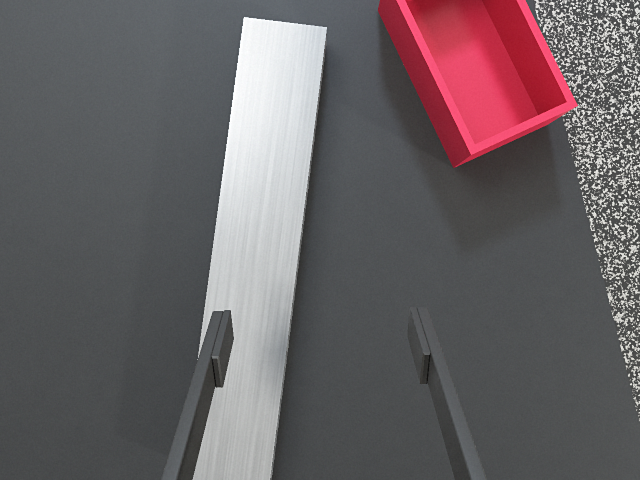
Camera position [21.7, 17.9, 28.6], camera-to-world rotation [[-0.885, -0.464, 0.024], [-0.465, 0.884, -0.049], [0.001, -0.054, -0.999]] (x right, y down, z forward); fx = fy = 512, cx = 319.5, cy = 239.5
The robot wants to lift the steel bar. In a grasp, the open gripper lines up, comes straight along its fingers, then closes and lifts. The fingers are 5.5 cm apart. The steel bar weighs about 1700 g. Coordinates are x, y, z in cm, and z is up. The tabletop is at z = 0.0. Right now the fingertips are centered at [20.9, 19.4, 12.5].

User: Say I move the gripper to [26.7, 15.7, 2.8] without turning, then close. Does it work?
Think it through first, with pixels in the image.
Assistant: Open fingertips: [198, 185] and [307, 183]
Their height above the table: 2.8 cm
Way in: clear.
Between the pads: nothing. They close 0.5 cm short of it.
Answer: No

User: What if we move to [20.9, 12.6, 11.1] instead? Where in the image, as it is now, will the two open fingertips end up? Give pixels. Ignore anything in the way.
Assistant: [331, 145] and [490, 142]

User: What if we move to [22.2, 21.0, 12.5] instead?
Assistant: [171, 350] and [347, 347]

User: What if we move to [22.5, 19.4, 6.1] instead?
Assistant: [224, 290] and [349, 288]

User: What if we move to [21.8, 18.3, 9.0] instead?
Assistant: [242, 277] and [385, 275]

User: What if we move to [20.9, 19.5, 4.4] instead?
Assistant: [260, 306] and [377, 304]

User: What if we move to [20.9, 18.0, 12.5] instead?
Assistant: [253, 285] and [427, 282]

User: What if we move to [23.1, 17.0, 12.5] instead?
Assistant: [207, 224] and [381, 221]

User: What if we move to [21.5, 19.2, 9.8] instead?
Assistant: [232, 304] and [382, 301]
